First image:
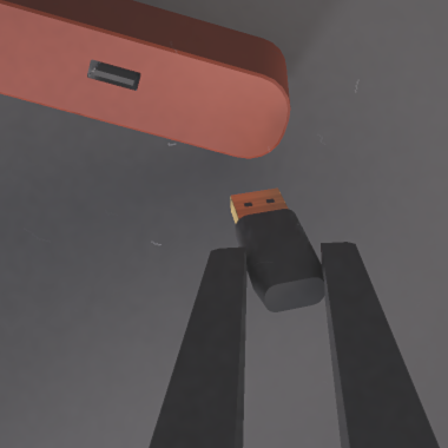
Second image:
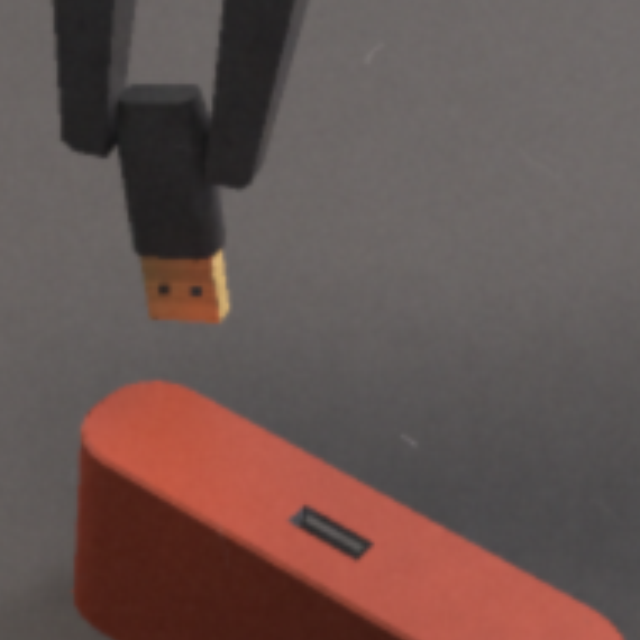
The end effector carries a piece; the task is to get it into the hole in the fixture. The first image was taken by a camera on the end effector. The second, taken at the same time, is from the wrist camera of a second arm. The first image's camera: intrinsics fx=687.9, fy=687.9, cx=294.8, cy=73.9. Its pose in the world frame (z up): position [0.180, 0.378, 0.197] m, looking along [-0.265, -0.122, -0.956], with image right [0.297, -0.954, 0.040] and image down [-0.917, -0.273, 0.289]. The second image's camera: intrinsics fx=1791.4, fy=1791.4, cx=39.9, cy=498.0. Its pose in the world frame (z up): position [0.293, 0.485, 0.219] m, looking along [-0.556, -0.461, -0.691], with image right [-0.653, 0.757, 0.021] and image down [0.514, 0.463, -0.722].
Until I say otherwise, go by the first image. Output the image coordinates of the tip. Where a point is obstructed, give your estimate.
(254, 199)
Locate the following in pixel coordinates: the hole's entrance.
(114, 75)
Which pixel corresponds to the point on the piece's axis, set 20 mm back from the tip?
(274, 244)
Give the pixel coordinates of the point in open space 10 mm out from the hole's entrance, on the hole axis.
(104, 88)
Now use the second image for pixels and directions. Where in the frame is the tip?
(189, 314)
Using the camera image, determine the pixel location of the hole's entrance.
(330, 532)
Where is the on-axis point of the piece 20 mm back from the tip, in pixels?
(173, 201)
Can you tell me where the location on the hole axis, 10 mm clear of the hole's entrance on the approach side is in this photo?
(340, 482)
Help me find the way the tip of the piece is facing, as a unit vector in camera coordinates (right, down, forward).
[0.17, 0.80, 0.58]
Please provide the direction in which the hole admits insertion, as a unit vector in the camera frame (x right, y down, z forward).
[-0.02, 0.72, 0.69]
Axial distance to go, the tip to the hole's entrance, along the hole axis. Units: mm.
8 mm
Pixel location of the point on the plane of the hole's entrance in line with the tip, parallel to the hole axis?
(185, 354)
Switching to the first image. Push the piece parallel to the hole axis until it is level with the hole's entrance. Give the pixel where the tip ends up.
(255, 184)
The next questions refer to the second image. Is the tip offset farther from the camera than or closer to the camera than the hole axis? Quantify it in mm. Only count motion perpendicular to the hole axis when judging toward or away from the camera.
36 mm farther
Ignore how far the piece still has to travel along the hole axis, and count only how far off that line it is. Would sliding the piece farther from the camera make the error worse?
Yes
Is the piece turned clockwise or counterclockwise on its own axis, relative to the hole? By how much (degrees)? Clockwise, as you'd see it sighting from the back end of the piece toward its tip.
19° counterclockwise
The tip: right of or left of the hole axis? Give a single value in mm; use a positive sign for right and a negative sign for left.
-26
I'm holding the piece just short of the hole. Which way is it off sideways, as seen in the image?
Left.
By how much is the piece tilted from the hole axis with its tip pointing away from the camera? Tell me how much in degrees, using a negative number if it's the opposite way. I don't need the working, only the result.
-6
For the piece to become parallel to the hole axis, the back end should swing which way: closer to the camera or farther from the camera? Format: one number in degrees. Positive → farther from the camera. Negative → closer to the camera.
-6
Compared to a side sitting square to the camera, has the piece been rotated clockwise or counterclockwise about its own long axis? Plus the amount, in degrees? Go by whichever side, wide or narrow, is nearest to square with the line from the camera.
22° clockwise
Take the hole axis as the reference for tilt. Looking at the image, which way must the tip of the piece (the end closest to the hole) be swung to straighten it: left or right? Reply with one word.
left
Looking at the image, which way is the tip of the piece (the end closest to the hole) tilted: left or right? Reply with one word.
right
